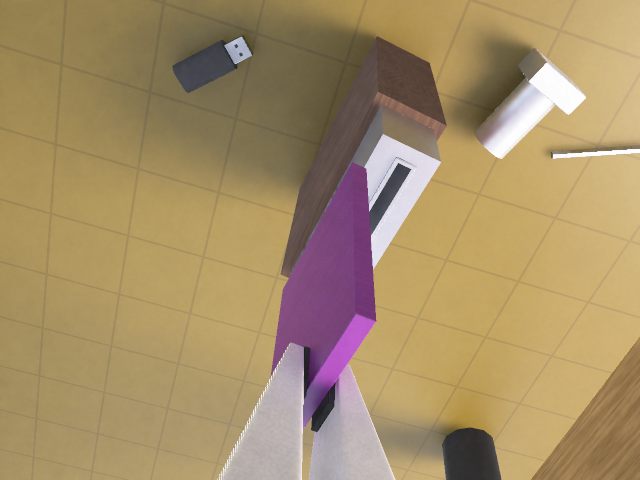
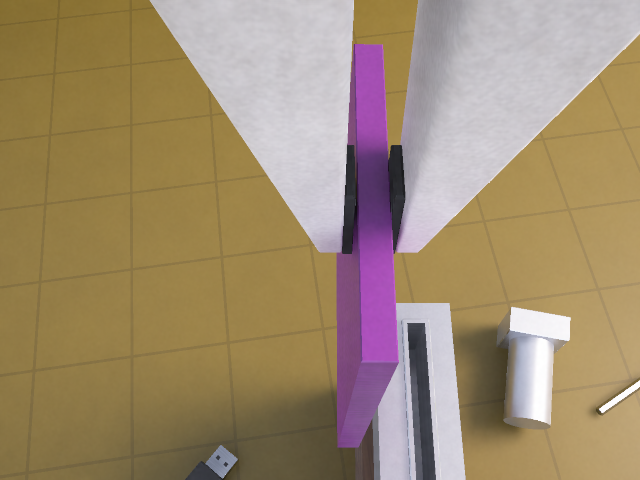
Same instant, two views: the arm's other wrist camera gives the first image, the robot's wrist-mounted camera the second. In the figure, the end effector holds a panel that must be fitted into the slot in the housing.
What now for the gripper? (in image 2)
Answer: Tilt the panel's rear end 3° left, pivoting on its leading end. Shift the panel 24 mm right and 11 mm down in the image. Then guide it straight in.
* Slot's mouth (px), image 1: (371, 222)
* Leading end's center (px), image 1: (321, 232)
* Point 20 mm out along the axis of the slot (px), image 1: (370, 247)
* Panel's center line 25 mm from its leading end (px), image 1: (319, 275)
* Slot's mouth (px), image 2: (421, 409)
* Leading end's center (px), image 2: (346, 335)
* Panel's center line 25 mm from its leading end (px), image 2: (352, 301)
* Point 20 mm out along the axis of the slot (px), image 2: (429, 394)
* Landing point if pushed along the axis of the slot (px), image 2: (345, 376)
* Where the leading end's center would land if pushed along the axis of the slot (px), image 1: (329, 178)
